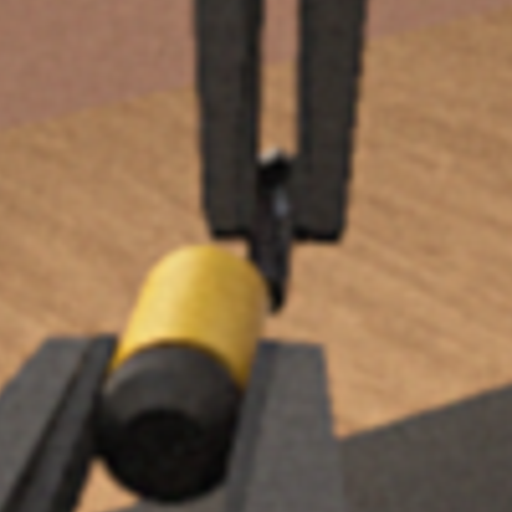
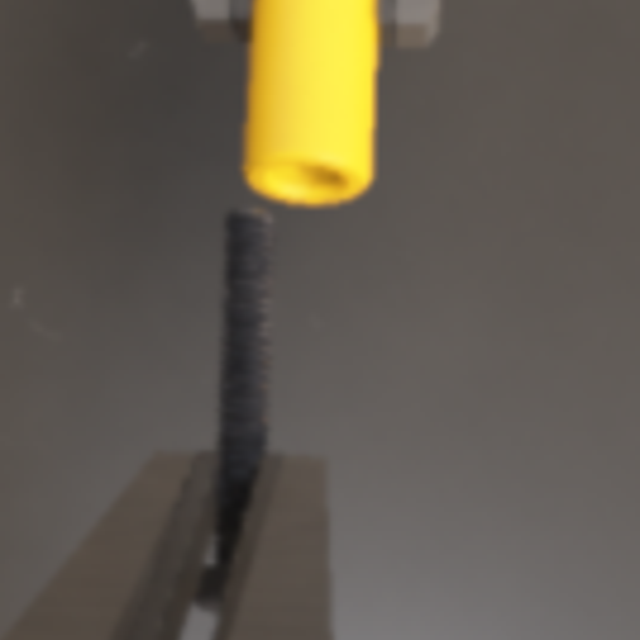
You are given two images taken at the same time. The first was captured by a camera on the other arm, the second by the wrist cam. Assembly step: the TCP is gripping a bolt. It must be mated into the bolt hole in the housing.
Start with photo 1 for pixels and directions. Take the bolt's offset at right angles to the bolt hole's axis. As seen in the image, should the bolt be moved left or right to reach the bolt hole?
Left

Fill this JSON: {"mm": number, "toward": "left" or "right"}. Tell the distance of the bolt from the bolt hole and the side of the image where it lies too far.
{"mm": 4.2, "toward": "right"}

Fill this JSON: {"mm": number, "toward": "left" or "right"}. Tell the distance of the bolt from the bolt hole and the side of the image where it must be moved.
{"mm": 4.2, "toward": "left"}

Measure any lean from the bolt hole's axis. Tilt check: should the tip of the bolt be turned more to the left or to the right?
left

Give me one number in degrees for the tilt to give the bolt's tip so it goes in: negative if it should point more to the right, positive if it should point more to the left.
+2°

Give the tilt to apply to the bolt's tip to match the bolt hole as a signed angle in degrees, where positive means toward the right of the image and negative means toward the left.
-2°
